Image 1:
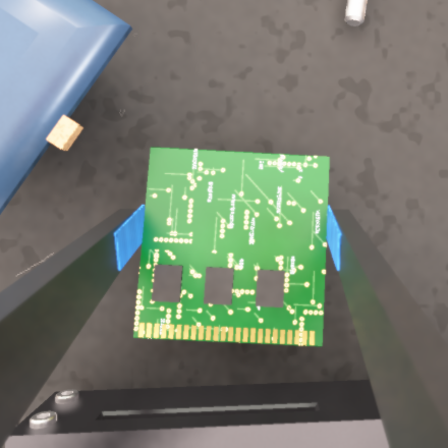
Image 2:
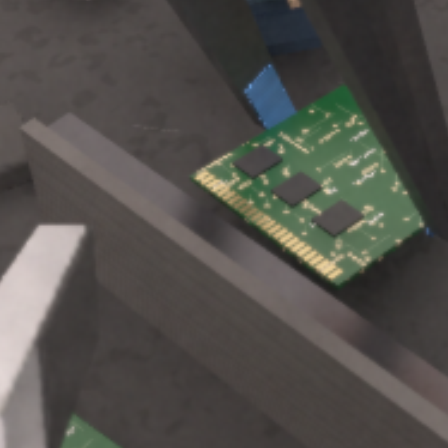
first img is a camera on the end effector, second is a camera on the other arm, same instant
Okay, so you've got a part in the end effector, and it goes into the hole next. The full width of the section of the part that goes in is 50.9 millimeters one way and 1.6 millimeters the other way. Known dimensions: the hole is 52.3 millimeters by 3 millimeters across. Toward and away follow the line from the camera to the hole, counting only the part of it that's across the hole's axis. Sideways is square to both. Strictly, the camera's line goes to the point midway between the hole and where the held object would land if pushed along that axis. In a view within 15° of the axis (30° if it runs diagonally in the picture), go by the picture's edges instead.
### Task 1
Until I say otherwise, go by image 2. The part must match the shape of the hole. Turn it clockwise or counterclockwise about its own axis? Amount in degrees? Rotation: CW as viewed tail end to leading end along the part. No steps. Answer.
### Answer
3° counterclockwise
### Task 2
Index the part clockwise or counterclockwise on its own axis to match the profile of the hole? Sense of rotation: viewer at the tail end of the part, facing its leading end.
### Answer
Counterclockwise
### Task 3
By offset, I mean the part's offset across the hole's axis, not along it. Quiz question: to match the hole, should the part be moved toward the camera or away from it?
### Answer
Toward it
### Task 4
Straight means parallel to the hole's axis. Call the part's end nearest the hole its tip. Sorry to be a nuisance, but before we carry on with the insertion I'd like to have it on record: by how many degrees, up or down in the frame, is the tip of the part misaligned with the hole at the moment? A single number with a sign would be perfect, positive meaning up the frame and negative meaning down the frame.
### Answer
+6°
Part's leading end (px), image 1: (228, 341)
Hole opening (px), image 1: (210, 411)
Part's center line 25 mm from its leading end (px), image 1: (234, 249)
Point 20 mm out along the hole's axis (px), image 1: (210, 328)
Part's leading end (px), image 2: (260, 230)
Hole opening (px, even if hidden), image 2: (202, 227)
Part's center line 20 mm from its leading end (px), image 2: (322, 190)
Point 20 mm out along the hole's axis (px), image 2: (264, 178)
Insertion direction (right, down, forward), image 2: [-0.68, 0.53, -0.51]
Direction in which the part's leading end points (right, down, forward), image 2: [-0.73, 0.44, -0.53]
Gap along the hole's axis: 13.8 mm
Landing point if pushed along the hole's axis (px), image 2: (217, 265)
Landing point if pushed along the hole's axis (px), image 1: (228, 393)
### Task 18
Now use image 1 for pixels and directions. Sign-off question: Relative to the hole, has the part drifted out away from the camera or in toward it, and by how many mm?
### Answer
Out away from the camera, 9.7 mm
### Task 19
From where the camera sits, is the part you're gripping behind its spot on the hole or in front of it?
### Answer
Behind
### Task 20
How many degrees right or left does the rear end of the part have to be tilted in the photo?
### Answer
4° left.
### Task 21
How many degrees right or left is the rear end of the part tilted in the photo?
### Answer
4° right.
